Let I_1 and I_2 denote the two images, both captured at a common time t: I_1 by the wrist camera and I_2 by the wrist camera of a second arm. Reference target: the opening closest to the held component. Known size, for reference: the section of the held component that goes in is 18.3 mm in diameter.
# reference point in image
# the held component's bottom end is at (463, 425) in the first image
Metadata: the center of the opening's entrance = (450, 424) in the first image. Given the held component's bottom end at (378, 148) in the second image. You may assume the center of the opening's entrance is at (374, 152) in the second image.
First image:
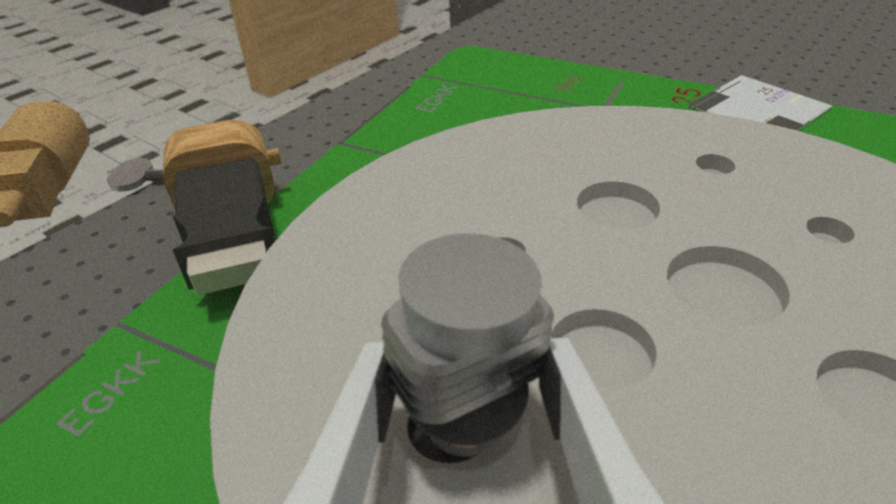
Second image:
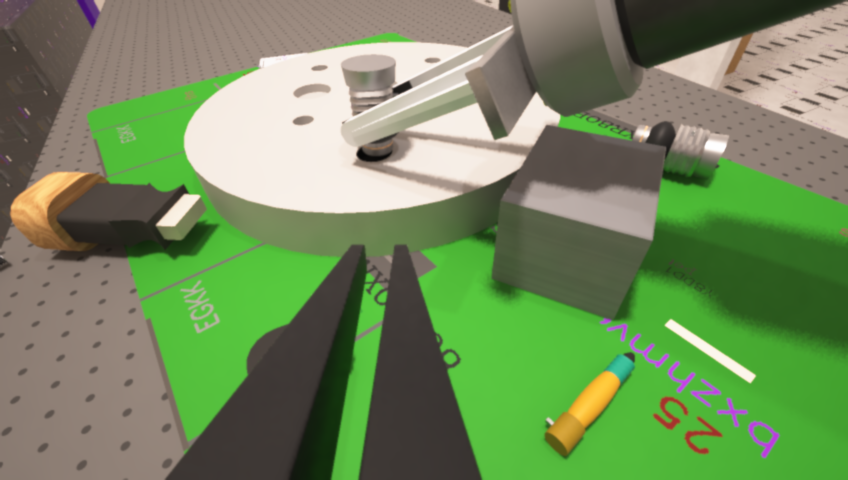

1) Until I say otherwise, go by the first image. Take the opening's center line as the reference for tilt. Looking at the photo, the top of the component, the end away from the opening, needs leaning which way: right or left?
left
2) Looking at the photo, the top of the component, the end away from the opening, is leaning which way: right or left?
right
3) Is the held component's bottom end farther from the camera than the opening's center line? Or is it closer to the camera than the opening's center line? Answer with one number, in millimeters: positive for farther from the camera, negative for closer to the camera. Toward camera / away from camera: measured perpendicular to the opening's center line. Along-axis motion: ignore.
-0.9
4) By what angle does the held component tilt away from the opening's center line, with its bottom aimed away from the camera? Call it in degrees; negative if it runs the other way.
0
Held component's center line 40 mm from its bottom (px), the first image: (468, 310)
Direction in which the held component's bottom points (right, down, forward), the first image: [-0.01, 0.77, 0.64]
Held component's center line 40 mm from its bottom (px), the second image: (370, 80)
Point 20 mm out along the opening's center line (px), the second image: (369, 120)
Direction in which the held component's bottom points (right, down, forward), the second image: [0.03, 0.76, 0.65]
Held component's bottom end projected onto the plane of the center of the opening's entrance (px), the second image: (378, 149)
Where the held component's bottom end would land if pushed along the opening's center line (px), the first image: (463, 426)
